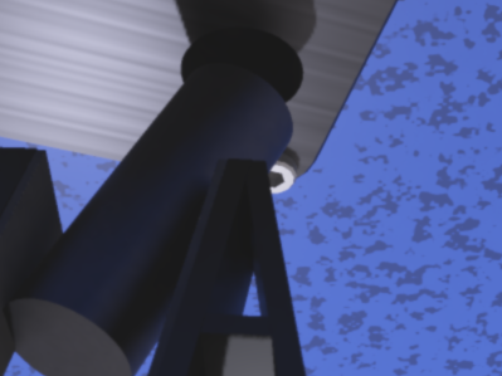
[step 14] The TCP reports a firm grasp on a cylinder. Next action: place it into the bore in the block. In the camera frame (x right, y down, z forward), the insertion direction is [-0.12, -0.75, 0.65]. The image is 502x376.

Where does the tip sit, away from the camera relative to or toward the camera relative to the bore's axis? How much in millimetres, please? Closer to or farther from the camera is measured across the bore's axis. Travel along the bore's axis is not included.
0 mm
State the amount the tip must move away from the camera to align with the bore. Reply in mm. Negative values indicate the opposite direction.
0
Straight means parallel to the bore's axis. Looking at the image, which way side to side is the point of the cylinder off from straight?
Right
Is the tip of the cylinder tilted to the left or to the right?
The tip is tilted to the right.
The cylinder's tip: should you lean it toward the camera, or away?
toward
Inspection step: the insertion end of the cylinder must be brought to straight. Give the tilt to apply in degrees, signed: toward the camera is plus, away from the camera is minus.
2°
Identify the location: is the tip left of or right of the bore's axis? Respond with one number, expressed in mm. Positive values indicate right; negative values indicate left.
0
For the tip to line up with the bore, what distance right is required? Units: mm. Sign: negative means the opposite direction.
0
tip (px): (238, 111)
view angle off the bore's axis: 44 degrees
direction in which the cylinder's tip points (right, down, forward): [0.29, -0.65, 0.70]
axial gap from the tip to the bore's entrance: 7 mm
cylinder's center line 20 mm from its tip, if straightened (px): (234, 237)
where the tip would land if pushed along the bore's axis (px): (240, 72)
